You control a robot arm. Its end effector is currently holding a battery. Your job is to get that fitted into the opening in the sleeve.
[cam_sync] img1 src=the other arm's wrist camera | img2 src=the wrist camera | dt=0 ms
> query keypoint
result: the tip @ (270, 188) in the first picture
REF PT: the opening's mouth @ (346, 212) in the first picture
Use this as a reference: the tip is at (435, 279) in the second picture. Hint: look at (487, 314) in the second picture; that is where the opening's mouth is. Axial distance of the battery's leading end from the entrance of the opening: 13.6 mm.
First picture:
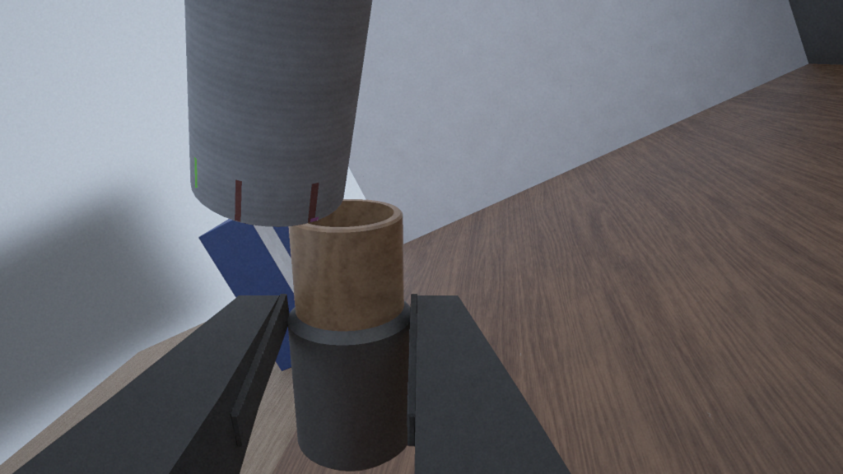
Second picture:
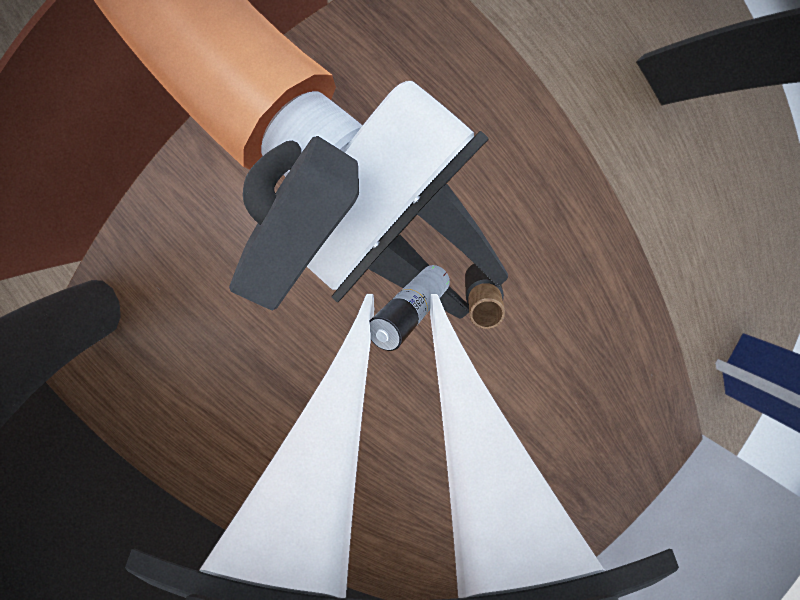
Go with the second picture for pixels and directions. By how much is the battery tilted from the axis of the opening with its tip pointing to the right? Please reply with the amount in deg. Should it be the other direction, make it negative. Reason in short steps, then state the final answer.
Tip at (435, 279)
50 mm back along its center line: (383, 334)
If it were straight, that would be at (428, 344)
The difference has a component of 45.5 px to the left
At about 2.8 px/mm, that's 45.5 / 2.8 = 16.2 mm
Its tail end leans asin(16.2 / 50) = 19° that way, so its tip points to the right
=> +19

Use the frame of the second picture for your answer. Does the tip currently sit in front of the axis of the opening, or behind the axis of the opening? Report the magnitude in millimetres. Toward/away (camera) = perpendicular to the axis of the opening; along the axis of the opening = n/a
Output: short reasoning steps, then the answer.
The second picture: tip at (435, 279), opening at (487, 314)
The first picture: tip at (270, 188), opening at (346, 212)
Let g be the gap along the axis, d the offset away from the second picture's camera, and s the offset to the right in the second picture
s ≈ -25.3 mm
In the second picture it looks -19.6 mm out along the axis: 0.54 g + 0.83 d + 0.1 s = -19.6
In the first picture it looks 2.7 mm out along the axis: 0.96 g + 0.17 d + 0.21 s = 2.7
Solving: g = 13.5 mm, d = -29.4 mm
=> in front, 29.4 mm

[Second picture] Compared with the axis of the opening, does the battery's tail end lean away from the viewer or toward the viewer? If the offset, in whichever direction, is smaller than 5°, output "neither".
neither
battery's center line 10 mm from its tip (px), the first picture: (276, 89)
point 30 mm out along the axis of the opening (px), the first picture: (337, 25)
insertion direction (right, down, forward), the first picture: [0.00, 0.95, 0.32]
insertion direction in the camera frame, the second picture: [0.13, -0.52, 0.85]
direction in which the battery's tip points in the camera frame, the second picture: [0.45, -0.46, 0.77]
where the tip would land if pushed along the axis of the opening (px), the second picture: (436, 266)
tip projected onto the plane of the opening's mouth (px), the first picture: (281, 314)
